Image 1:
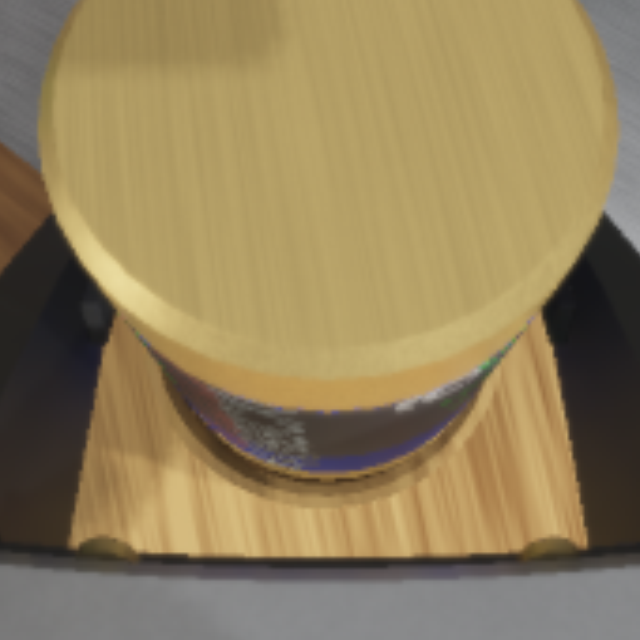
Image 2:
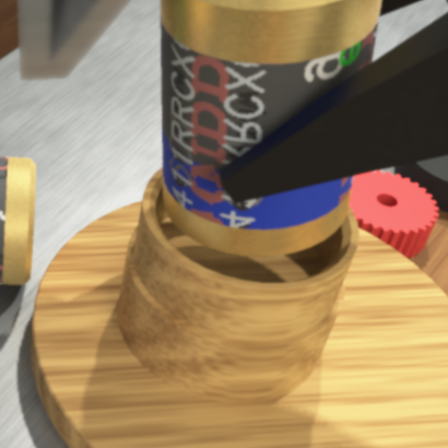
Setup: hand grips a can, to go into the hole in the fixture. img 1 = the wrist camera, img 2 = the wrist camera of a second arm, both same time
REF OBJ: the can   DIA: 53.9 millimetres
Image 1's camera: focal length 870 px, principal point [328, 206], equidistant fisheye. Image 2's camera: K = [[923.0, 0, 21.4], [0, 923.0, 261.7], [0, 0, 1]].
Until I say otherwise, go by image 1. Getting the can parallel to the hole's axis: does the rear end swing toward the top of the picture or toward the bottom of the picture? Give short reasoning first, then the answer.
Bottom at [328, 323]
50 mm back along its center line: [328, 203]
If it were straight, that would be at [327, 269]
The difference has a component of 67.5 px toward the top of the picture
At about 8.41 px/mm, that's 67.5 / 8.41 = 8.0 mm
Its rear end leans asin(8.0 / 50) = 9° that way, so its bottom points toward the bottom of the picture
=> down
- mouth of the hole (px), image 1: [323, 324]
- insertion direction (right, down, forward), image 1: [0.00, 0.26, 0.97]
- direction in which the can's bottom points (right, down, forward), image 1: [0.00, 0.41, 0.91]
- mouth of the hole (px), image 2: [249, 213]
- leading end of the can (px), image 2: [253, 201]
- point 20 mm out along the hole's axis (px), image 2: [264, 159]
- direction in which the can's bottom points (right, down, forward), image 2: [0.11, 0.74, 0.67]
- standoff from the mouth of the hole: 4.2 mm
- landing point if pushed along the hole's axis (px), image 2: [250, 211]
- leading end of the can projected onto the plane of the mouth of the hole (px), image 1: [328, 326]
